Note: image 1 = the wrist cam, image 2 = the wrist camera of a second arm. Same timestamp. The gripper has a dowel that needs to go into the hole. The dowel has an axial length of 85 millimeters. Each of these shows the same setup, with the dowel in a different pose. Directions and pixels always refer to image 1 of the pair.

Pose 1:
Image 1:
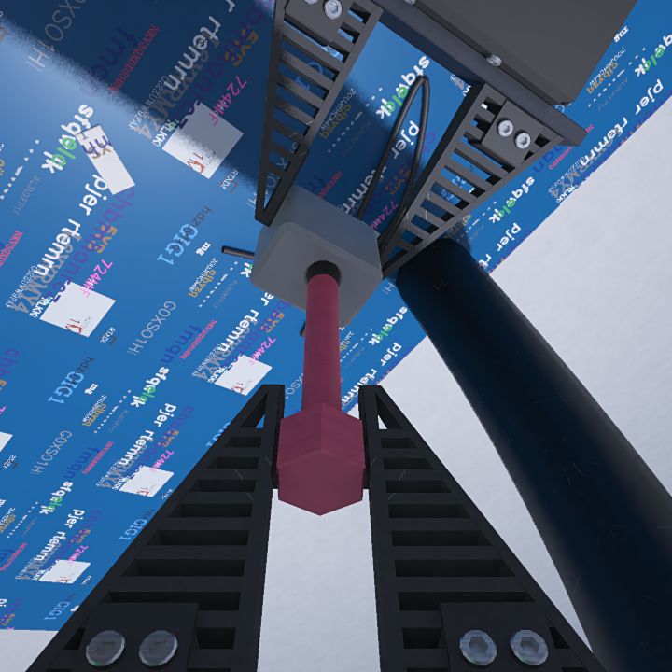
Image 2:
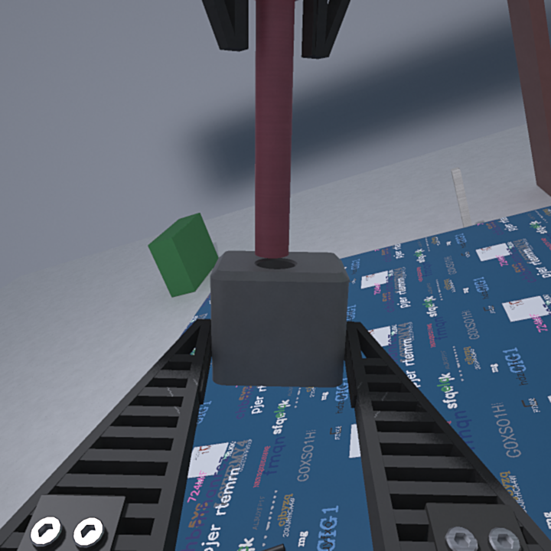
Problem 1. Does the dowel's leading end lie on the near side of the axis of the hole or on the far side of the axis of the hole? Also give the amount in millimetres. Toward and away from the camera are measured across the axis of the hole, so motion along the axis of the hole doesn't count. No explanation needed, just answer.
2.8 mm to the far side
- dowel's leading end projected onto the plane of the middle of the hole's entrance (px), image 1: (322, 284)

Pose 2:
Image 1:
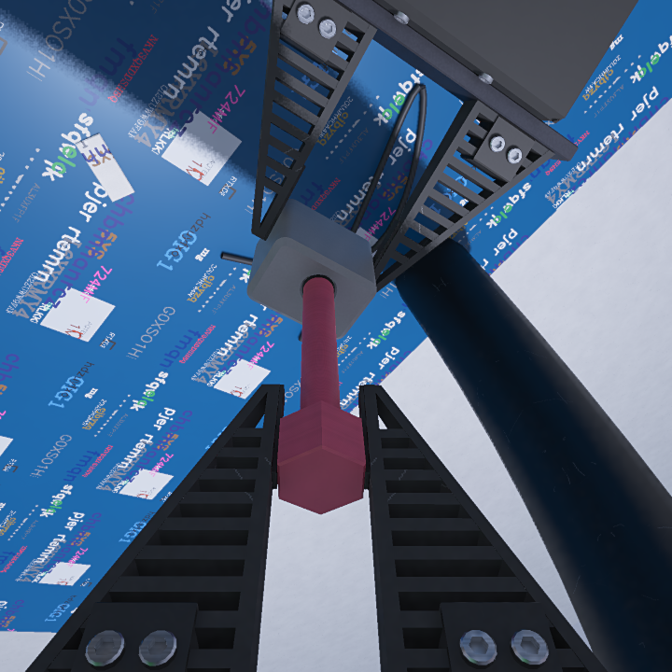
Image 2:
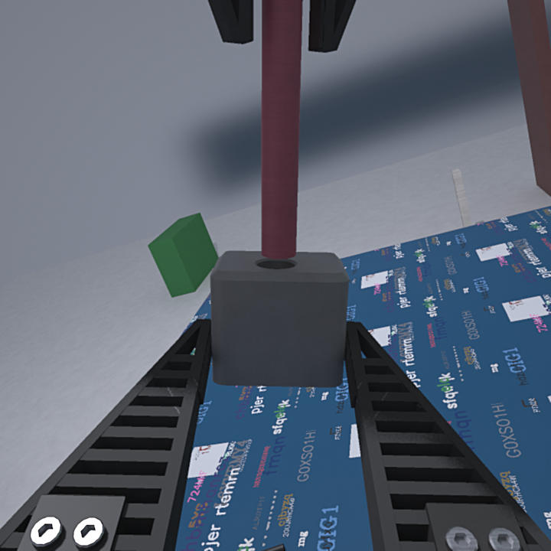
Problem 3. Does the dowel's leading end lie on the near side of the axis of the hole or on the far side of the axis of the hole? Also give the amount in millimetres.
1.6 mm to the near side
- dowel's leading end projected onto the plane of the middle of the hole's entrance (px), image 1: (318, 286)

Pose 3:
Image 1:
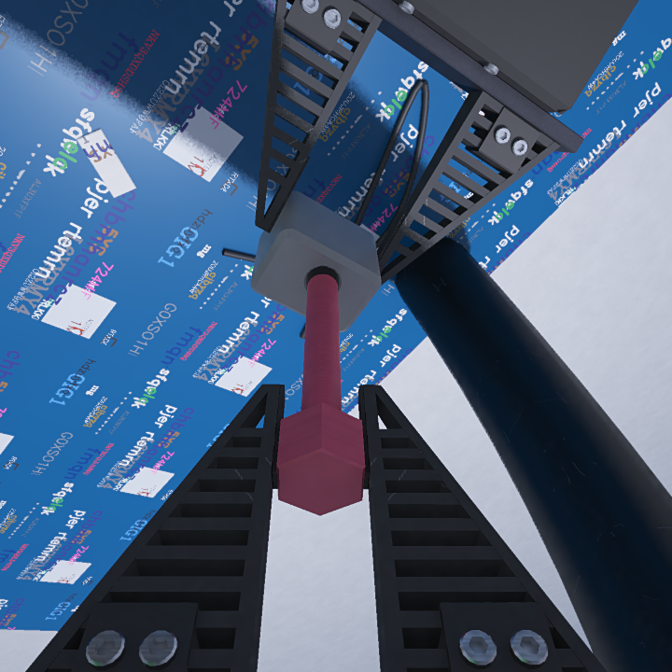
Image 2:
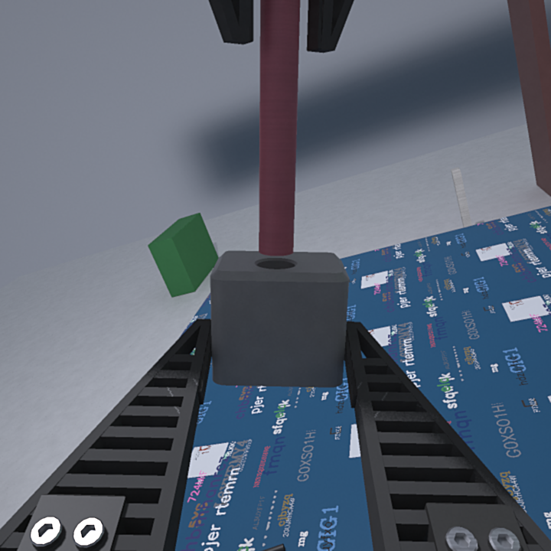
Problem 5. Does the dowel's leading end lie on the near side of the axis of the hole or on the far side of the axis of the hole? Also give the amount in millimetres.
0.0 mm
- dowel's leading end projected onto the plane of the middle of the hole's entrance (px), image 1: (322, 282)
